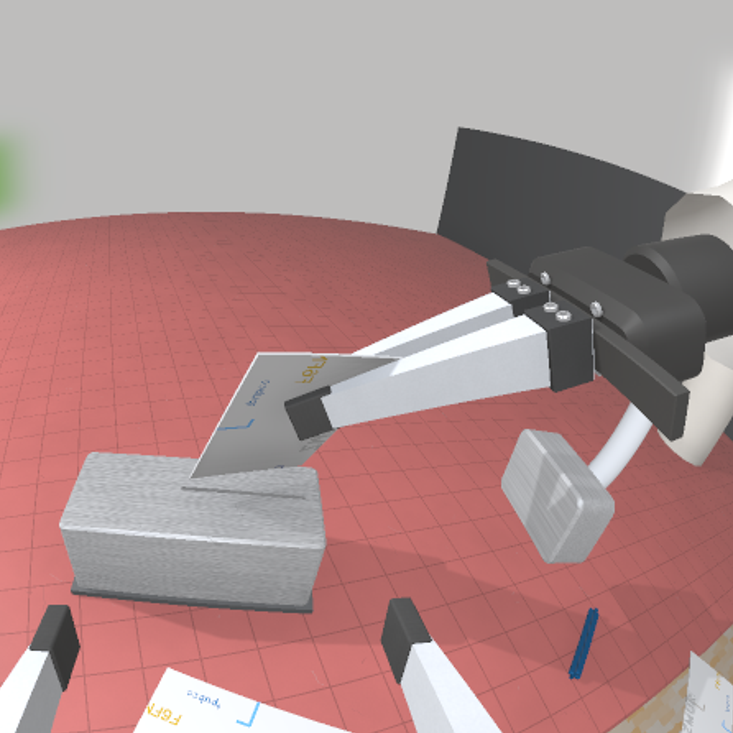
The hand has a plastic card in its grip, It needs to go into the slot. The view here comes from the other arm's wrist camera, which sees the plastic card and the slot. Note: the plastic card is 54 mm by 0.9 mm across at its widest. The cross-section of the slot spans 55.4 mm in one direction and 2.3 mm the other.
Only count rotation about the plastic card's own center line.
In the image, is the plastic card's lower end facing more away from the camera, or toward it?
away

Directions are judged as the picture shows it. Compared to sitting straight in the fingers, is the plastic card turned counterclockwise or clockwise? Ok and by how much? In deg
26 degrees counterclockwise

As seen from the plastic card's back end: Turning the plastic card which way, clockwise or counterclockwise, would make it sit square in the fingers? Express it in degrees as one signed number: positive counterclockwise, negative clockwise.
-26

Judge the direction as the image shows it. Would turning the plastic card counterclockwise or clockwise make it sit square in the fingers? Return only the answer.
clockwise

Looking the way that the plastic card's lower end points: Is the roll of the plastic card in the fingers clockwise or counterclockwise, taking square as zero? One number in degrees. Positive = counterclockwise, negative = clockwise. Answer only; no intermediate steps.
26
